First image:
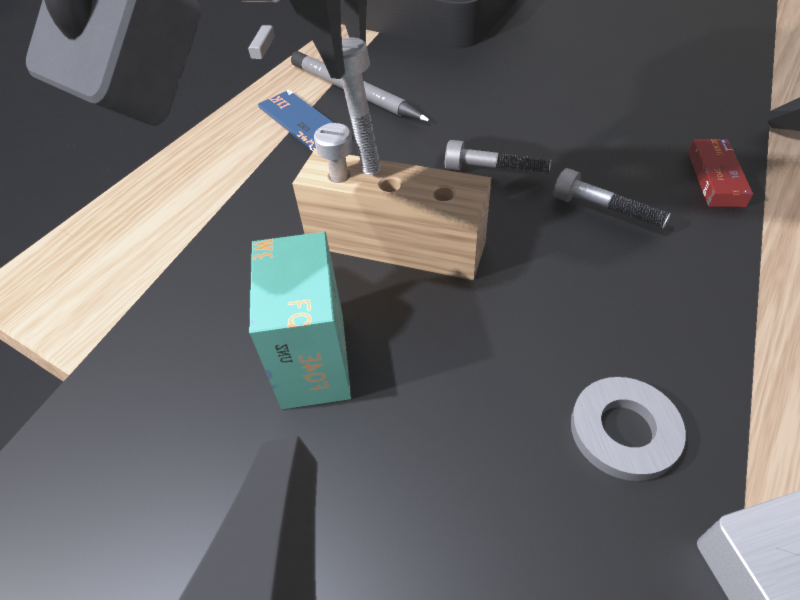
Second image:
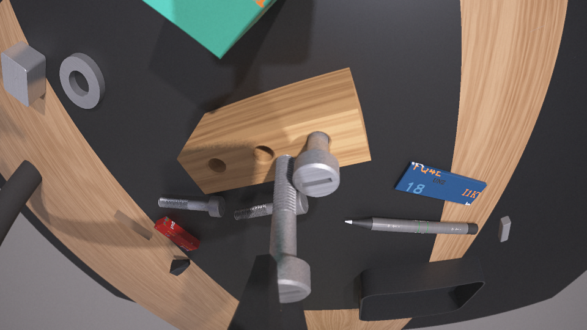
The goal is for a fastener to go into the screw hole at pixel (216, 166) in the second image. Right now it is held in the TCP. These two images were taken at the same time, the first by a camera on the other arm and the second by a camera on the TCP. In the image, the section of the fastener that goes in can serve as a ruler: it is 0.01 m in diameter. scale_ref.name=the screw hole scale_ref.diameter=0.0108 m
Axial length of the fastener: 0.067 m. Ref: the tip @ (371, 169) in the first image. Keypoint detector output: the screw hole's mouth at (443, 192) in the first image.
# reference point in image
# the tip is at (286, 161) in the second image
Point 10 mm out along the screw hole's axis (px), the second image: (211, 179)
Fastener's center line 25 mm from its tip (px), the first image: (362, 128)
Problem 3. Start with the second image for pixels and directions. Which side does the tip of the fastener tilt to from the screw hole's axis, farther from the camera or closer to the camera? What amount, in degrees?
4 degrees farther
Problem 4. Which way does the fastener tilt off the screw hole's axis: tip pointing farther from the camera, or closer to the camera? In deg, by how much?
4 degrees farther
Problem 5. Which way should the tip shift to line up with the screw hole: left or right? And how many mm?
33.4 mm left
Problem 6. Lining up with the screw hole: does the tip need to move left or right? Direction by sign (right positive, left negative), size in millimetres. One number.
-33.4
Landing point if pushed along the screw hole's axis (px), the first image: (372, 175)
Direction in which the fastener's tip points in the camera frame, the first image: [0.14, 0.65, 0.74]
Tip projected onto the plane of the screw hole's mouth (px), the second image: (287, 156)
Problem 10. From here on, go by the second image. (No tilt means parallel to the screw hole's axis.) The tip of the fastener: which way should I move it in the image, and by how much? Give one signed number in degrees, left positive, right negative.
-4°
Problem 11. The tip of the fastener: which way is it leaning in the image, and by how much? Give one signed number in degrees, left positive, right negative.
4°
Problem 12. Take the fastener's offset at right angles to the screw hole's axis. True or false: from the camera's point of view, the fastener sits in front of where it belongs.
True
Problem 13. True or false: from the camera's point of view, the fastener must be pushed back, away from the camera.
True
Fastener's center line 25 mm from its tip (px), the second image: (284, 200)
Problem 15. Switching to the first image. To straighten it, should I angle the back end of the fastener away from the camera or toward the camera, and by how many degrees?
Toward the camera, 2 degrees
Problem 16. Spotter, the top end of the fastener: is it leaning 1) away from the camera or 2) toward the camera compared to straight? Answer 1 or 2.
1
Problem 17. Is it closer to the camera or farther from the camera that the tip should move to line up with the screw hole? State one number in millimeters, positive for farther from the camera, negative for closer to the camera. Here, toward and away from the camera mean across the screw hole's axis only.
-17.1
